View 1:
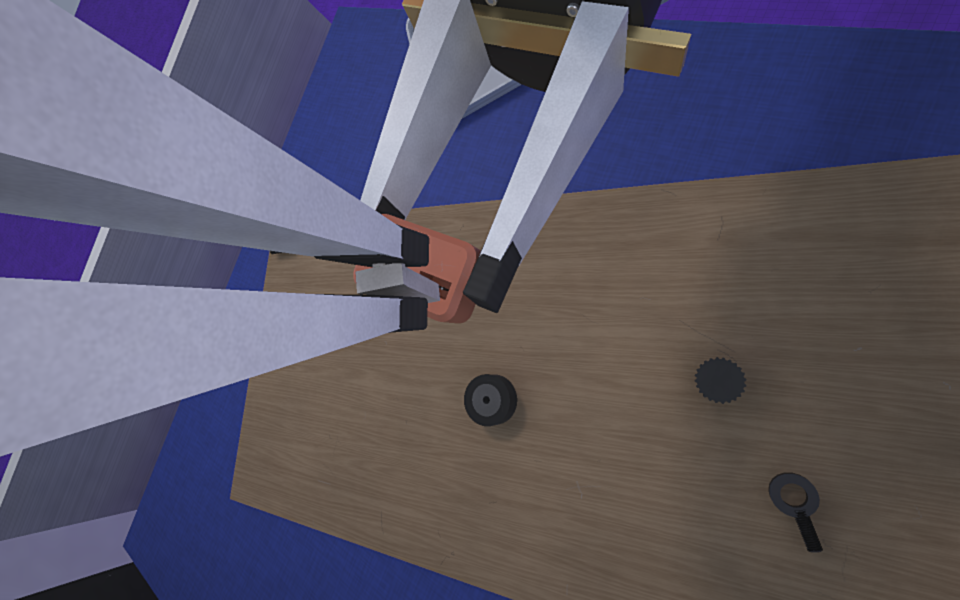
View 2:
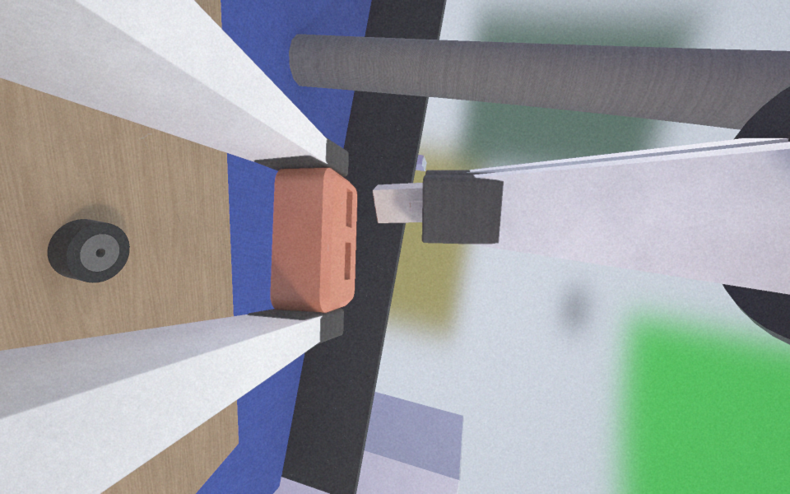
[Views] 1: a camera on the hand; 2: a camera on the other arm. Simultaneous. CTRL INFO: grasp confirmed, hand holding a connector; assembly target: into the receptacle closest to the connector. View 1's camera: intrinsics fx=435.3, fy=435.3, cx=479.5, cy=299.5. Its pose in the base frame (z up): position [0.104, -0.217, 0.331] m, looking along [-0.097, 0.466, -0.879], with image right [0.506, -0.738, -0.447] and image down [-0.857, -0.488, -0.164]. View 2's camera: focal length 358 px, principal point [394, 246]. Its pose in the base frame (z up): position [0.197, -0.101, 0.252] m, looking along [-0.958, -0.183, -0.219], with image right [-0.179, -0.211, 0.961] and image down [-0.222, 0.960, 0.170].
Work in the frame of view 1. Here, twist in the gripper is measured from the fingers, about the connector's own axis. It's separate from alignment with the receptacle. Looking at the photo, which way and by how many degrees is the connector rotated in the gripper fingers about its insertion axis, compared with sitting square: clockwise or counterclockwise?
counterclockwise, 11°
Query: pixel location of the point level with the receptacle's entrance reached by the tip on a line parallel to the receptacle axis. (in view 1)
[433, 298]
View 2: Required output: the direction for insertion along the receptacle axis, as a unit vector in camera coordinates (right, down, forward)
[-0.98, -0.02, 0.19]
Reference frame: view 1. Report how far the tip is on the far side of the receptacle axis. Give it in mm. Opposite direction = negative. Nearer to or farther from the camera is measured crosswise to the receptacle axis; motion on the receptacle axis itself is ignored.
-1.6
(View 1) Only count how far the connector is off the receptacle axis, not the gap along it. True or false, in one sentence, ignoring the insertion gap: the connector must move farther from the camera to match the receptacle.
True, it must move farther from the camera.
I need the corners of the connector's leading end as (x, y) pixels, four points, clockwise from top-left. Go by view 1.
[404, 290], [438, 284], [440, 301], [406, 307]
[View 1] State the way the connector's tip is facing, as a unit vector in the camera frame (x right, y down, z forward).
[0.28, 0.16, 0.95]
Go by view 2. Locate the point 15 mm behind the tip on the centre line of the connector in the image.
[419, 202]
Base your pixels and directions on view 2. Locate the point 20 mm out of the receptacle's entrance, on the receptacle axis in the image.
[407, 208]
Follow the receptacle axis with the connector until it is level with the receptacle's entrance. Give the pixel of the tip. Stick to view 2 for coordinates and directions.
[353, 204]
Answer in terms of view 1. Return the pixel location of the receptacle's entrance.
[432, 285]
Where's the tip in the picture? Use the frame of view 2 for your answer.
[377, 204]
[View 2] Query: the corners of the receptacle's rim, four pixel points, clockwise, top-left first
[346, 188], [352, 191], [351, 228], [345, 226]
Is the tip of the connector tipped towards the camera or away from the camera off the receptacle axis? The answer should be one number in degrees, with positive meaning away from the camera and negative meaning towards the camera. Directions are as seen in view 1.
1
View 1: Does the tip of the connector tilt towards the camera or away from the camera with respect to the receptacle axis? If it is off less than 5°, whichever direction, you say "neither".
neither
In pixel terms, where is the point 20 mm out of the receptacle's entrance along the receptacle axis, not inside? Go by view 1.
[404, 277]
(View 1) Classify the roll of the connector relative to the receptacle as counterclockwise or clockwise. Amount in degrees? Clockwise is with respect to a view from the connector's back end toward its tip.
Counterclockwise, 31°
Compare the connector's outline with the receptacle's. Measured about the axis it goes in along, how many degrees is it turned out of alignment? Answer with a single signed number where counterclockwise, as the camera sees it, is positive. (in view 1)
+31 degrees
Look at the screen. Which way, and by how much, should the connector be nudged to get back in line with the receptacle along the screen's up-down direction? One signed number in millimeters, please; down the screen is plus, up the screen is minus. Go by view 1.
-4.3 mm
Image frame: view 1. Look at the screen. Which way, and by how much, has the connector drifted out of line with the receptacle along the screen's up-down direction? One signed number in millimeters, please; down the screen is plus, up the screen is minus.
+4.3 mm
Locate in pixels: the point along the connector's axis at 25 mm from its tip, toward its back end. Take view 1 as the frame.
[384, 279]
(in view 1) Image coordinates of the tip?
[422, 295]
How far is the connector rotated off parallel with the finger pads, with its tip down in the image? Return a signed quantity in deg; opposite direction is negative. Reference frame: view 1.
8
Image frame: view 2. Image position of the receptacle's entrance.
[349, 208]
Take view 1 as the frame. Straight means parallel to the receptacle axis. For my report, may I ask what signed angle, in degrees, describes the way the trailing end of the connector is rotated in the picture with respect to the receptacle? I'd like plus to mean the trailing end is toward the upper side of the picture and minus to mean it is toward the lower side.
+5°
